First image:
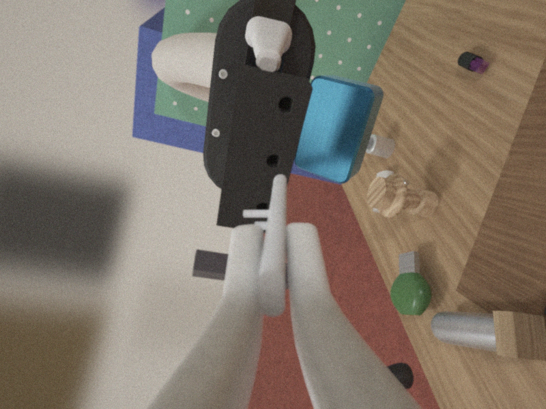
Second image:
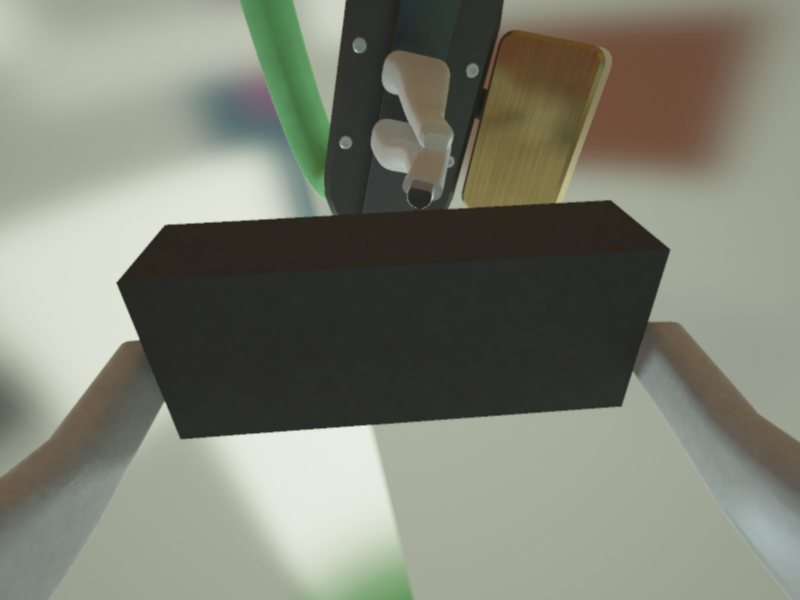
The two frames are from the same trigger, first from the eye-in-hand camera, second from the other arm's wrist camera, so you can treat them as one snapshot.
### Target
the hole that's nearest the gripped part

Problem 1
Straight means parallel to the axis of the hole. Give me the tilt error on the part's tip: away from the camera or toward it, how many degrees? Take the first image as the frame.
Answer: Away from the camera, 12°
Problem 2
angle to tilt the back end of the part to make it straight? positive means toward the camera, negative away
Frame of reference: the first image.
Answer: -12°
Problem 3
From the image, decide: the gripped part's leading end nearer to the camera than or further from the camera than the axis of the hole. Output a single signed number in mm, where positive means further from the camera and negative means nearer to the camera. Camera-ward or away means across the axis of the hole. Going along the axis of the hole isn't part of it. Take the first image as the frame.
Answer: -3
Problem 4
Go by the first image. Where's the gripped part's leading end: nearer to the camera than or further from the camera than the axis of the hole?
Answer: Nearer
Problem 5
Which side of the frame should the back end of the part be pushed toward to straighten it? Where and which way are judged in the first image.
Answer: Right
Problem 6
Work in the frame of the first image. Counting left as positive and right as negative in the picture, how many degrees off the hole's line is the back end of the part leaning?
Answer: 3°
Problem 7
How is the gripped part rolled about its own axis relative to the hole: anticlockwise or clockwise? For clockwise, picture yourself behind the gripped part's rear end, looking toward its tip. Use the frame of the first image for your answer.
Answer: Anticlockwise
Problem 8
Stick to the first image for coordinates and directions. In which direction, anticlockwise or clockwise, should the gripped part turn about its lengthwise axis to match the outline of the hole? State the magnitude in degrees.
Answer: Clockwise, 13°
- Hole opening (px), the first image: [274, 161]
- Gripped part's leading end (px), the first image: [280, 181]
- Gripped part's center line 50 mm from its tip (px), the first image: [274, 263]
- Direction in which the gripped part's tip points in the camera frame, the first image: [0.05, -0.34, 0.94]
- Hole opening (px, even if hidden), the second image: [411, 256]
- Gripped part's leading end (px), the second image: [419, 196]
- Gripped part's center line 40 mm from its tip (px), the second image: [433, 156]
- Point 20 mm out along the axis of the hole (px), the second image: [401, 206]
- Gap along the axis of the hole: 22 mm
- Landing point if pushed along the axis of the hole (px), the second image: [435, 249]
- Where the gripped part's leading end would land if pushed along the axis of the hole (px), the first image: [278, 153]
